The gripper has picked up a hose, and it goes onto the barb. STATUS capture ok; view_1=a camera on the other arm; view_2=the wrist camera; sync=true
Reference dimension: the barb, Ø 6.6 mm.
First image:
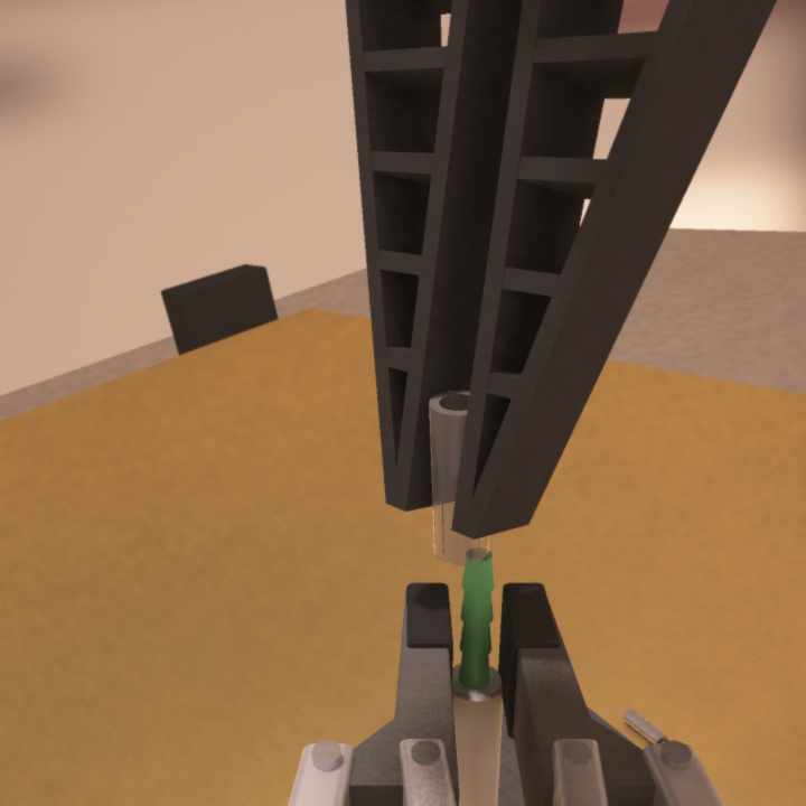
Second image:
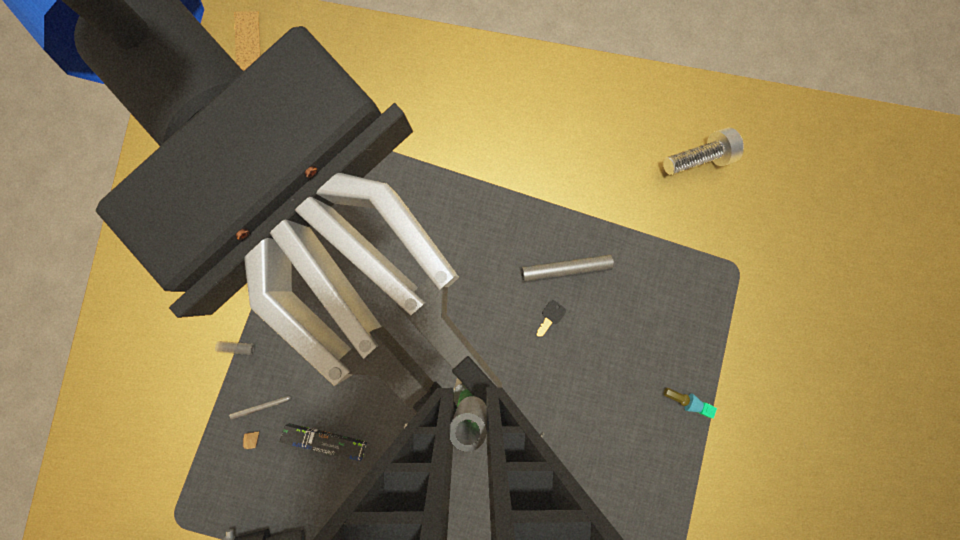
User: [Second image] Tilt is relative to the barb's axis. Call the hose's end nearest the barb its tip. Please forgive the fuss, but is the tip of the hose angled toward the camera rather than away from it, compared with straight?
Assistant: No
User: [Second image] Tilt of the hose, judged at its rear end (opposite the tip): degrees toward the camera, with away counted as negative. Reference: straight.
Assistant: 5°
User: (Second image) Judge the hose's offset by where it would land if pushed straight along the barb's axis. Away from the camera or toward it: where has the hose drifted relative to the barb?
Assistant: Toward it
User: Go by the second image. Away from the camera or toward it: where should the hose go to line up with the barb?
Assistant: Away from it
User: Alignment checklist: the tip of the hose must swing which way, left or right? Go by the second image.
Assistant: left
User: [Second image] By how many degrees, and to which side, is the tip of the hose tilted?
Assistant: 2° to the right
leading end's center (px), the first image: (461,550)
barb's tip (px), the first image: (479,554)
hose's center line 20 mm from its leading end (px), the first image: (459,460)
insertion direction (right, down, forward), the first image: [0.00, 0.94, 0.35]
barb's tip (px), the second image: (464,417)
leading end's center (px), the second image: (472,411)
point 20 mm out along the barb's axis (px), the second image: (462,435)
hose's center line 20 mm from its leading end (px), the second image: (469,423)
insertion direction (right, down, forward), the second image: [0.01, 0.02, 1.00]
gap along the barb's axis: 0.8 mm
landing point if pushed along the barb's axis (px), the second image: (472,411)
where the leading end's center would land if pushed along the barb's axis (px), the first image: (461,553)
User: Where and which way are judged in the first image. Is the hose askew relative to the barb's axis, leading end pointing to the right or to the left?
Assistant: right
